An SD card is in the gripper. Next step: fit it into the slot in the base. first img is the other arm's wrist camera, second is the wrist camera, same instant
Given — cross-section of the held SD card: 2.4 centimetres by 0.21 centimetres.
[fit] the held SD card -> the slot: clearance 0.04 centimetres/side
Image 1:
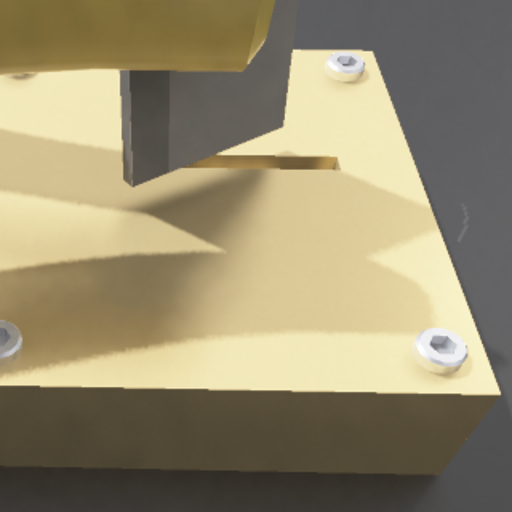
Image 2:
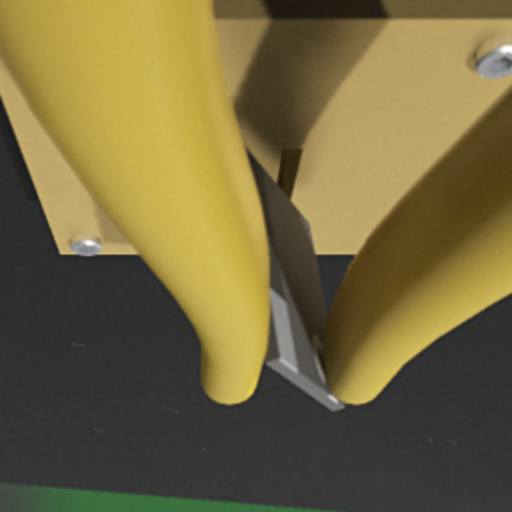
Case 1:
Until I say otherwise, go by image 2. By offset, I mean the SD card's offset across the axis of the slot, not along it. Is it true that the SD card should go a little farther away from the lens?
Yes

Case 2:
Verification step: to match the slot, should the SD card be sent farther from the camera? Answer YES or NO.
YES

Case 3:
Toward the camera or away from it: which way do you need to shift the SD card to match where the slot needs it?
Away

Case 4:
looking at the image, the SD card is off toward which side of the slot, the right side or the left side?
the left side

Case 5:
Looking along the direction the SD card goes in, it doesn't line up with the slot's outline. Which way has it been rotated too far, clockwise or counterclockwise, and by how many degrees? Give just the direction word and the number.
counterclockwise 29

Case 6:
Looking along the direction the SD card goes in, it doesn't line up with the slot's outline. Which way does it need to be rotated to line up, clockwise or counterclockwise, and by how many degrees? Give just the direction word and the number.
clockwise 29

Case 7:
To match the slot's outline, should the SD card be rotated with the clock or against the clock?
with

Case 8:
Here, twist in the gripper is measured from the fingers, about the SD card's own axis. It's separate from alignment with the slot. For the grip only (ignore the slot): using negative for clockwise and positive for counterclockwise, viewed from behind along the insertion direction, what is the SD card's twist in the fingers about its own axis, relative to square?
29°

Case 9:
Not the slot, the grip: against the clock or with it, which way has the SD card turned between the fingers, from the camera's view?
against

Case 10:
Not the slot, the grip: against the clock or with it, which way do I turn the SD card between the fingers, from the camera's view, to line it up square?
with

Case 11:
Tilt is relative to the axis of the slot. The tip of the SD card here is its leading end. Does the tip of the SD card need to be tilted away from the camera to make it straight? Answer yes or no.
no

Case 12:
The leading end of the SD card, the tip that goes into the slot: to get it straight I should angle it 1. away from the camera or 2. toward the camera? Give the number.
2

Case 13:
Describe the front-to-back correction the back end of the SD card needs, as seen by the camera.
Leaning away from the camera

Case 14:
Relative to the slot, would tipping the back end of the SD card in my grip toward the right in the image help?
No

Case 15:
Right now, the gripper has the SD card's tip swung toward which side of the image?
Left

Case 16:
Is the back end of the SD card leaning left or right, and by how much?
Right, 7°
